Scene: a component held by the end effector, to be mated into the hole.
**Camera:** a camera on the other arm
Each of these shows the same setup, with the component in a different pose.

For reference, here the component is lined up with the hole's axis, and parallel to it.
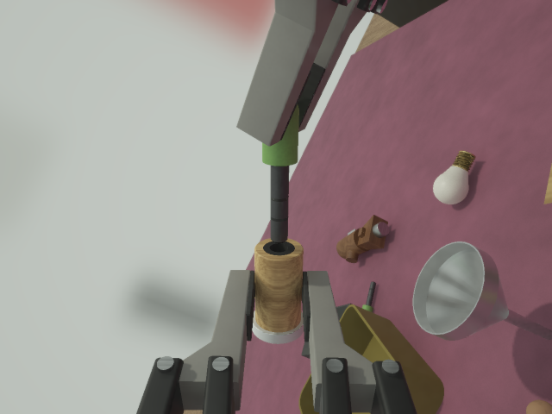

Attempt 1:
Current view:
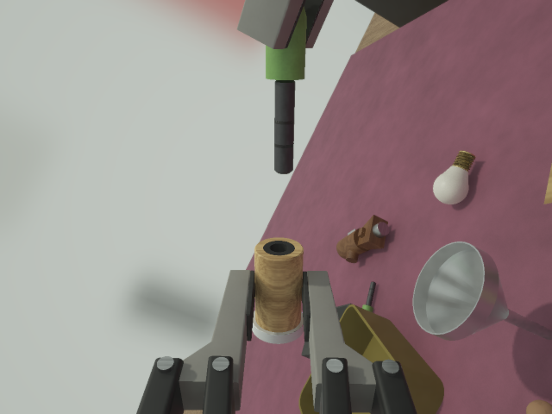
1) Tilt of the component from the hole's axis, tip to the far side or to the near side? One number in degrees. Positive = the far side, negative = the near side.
0
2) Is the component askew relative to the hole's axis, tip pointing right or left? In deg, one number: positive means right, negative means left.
0
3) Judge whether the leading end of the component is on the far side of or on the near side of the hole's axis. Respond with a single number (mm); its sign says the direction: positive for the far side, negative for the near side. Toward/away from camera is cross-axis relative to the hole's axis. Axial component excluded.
-2.9
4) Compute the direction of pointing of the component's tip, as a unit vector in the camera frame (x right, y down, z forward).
[-0.01, 0.93, 0.38]
